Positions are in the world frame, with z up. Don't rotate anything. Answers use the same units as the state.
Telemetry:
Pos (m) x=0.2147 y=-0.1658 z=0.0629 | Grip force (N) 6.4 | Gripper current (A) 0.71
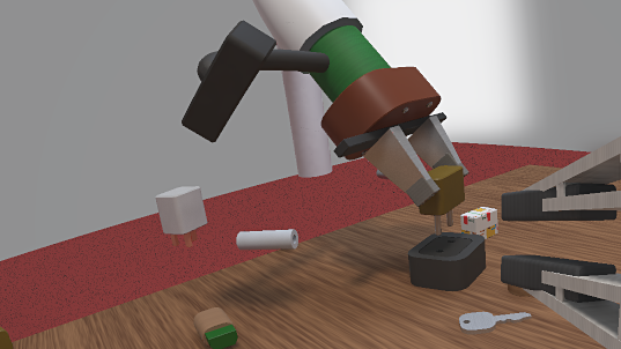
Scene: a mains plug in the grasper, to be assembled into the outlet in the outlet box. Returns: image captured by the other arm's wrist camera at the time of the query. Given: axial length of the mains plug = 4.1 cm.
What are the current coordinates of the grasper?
x=0.2147 y=-0.1658 z=0.0629
